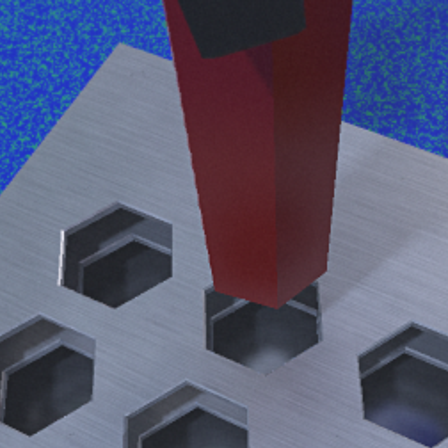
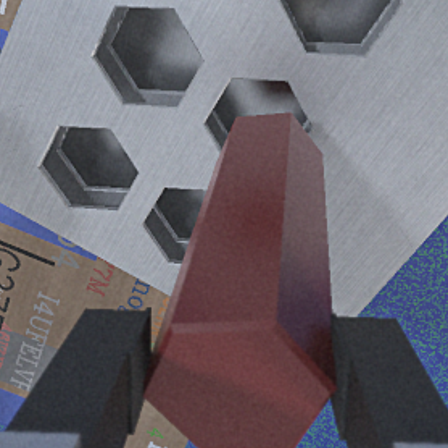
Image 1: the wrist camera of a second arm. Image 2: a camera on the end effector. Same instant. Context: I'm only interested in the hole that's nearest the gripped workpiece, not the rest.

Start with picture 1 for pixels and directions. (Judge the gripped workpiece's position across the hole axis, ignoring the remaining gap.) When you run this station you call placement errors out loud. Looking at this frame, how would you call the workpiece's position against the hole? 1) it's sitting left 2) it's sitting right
2
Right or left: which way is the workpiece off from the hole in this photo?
It's off to the right.
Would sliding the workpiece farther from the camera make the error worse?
Yes
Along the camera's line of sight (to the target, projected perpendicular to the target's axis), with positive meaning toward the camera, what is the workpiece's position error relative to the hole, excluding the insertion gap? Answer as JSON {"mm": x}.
{"mm": -6.0}
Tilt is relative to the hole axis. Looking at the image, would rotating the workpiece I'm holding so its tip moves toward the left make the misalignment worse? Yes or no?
Yes
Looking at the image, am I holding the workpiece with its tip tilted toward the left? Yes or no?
Yes
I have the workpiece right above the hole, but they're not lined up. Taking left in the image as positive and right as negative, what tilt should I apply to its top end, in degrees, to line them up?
2°
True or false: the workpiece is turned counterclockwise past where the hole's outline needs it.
True
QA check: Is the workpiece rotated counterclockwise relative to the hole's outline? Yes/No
Yes
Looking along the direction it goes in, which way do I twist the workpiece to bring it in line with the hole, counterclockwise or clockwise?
Twist it 8° clockwise.
